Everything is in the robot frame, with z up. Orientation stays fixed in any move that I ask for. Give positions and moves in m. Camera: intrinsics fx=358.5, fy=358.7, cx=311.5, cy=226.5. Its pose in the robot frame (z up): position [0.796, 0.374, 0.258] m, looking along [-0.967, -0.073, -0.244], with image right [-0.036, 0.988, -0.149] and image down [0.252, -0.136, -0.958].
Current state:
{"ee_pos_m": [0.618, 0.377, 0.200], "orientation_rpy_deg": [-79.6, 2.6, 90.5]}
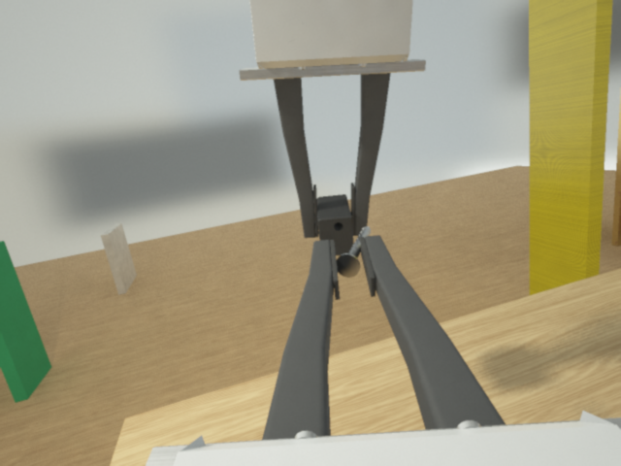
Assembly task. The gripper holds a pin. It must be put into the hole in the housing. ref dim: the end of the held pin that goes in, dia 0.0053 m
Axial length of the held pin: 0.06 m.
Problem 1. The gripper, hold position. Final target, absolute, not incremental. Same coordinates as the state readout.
[0.618, 0.377, 0.200]

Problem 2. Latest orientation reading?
[-79.6, 2.6, 90.5]
